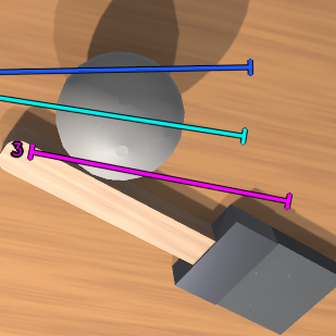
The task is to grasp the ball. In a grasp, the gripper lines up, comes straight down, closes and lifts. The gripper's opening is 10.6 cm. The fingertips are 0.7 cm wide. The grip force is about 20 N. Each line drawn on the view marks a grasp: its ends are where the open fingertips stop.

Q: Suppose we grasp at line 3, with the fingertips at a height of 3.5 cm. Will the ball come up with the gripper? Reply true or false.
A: false
